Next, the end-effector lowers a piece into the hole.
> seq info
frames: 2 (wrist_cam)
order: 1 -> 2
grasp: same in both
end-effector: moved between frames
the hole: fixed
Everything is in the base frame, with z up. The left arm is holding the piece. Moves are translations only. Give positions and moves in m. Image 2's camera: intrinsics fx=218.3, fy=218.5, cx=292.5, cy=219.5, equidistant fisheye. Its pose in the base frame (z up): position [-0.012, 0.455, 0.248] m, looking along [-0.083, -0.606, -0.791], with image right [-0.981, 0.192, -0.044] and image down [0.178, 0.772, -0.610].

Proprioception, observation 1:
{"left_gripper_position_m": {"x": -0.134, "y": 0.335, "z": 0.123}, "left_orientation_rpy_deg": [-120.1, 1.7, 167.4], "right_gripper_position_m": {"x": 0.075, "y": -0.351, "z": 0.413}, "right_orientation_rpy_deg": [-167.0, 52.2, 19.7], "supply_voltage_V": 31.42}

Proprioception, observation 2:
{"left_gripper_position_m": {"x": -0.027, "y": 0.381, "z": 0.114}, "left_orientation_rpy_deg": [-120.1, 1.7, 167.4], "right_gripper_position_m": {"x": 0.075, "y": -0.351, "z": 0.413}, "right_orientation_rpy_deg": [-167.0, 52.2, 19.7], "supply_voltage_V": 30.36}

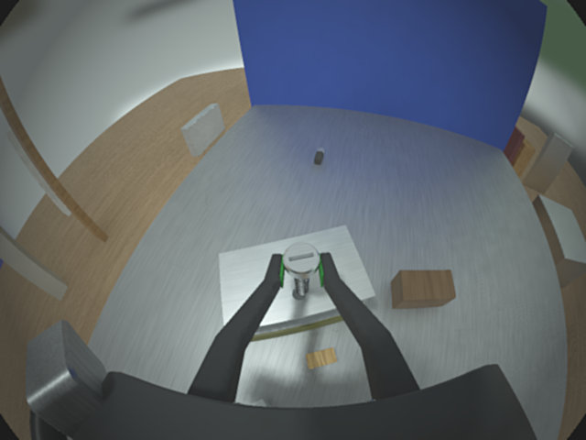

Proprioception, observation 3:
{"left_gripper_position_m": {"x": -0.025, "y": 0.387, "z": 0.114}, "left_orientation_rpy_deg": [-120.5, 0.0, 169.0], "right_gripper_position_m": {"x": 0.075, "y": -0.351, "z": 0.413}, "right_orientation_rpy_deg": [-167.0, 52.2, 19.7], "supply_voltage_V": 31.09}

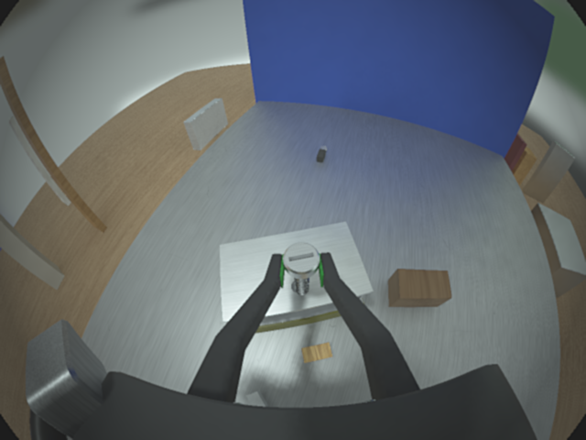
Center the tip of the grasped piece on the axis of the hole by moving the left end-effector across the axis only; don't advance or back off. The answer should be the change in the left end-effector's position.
{"x": 0.003, "y": -0.003, "z": 0.000}
